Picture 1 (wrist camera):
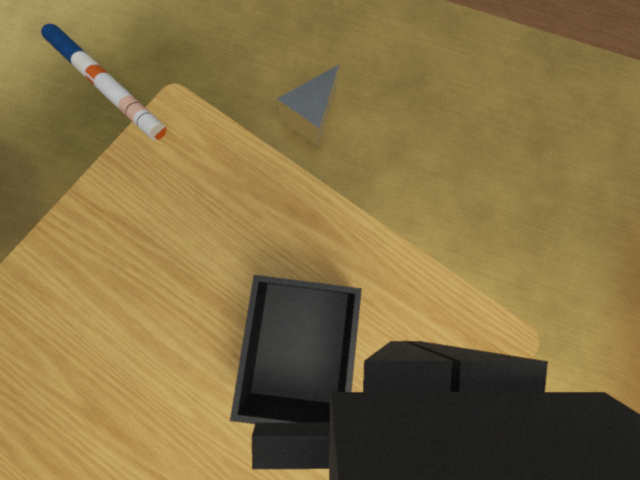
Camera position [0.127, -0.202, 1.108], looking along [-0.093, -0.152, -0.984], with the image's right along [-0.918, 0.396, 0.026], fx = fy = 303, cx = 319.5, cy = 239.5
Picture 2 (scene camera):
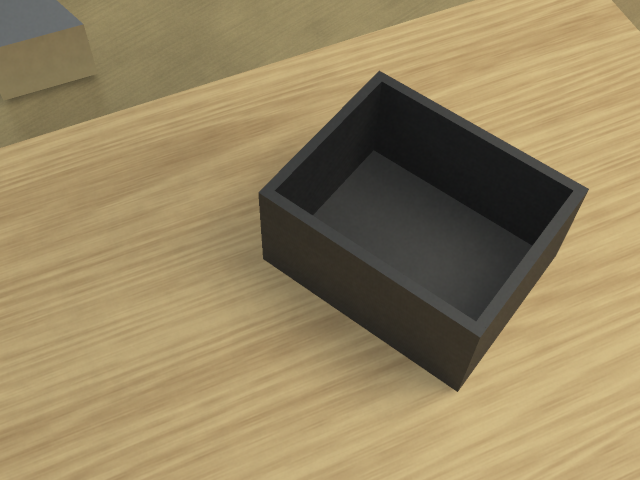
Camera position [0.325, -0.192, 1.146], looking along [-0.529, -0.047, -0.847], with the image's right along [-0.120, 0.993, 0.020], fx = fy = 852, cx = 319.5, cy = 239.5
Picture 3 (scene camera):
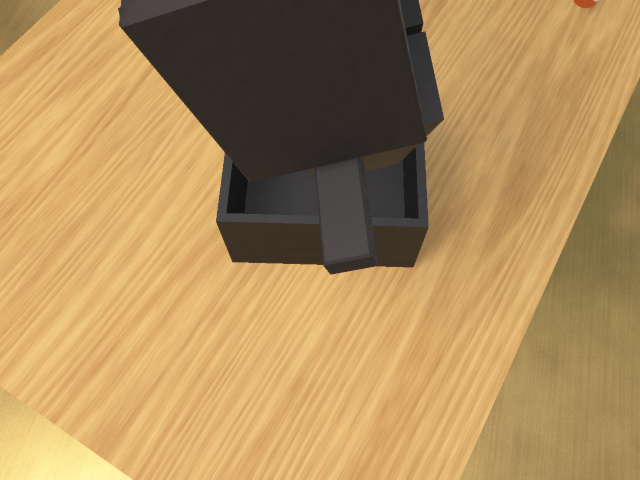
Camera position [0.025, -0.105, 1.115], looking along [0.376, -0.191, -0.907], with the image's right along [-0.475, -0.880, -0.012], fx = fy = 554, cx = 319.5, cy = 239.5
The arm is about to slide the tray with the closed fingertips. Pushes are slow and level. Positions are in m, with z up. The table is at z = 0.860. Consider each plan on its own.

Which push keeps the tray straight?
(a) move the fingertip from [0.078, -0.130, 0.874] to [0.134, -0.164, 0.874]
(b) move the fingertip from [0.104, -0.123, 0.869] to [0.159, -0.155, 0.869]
(a)
